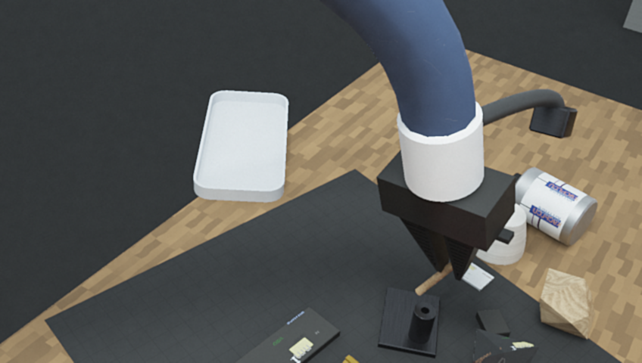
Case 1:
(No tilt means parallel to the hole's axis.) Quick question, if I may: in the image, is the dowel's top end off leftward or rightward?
It is off 32° rightward.
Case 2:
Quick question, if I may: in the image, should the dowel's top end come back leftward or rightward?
It should come back 32° leftward.
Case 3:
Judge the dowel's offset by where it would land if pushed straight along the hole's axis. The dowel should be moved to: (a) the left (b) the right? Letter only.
b
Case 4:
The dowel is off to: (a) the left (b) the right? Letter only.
a
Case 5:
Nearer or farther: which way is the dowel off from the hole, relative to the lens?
Farther
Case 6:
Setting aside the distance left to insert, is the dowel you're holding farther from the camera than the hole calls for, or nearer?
Farther
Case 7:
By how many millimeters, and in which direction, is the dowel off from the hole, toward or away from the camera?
9 mm away from the camera
